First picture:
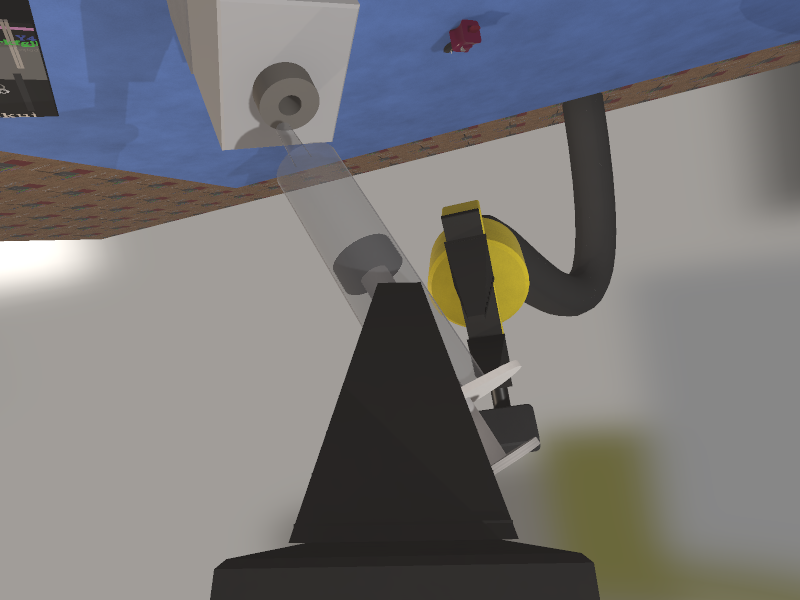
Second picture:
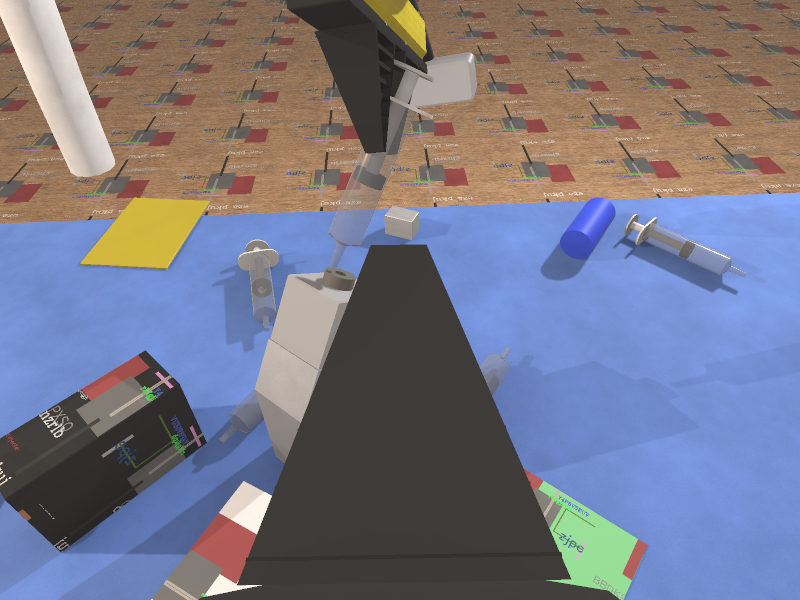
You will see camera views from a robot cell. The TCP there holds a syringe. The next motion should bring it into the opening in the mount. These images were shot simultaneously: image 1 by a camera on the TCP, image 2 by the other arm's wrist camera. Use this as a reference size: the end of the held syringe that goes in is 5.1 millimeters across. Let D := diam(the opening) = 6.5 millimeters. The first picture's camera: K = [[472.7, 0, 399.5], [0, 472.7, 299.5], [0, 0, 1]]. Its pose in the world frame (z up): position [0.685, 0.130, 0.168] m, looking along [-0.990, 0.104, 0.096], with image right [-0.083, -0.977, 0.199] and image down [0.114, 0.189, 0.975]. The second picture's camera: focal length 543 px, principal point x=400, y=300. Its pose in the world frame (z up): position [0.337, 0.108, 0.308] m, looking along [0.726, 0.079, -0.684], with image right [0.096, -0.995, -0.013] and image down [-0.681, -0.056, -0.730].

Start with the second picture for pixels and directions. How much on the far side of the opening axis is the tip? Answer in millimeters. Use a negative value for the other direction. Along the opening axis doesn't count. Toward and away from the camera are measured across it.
-2
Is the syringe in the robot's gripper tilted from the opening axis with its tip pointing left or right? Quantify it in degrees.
5 degrees left
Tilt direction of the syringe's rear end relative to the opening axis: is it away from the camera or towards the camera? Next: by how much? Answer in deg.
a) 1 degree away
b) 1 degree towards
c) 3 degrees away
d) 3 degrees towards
d
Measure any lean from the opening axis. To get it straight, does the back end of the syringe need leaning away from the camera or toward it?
Away from the camera
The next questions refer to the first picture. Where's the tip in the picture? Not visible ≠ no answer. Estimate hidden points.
x=282, y=128
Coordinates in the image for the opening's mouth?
x=290, y=105
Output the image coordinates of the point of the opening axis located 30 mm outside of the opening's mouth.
x=328, y=185
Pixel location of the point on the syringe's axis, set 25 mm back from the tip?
x=322, y=192
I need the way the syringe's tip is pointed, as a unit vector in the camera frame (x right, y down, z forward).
[-0.50, -0.79, 0.35]
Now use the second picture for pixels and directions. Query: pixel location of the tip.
x=333, y=265
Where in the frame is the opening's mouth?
x=340, y=273
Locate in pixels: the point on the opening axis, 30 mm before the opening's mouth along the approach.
x=357, y=219
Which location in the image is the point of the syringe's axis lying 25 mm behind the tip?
x=350, y=222
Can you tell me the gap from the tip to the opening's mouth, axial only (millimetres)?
3
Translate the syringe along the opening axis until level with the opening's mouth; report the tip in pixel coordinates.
x=331, y=271
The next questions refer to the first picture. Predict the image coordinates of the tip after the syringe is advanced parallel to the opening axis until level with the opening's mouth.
x=279, y=120
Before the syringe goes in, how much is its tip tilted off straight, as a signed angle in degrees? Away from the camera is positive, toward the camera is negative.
-2°
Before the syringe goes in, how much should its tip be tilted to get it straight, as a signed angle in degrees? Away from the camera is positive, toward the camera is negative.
+2°
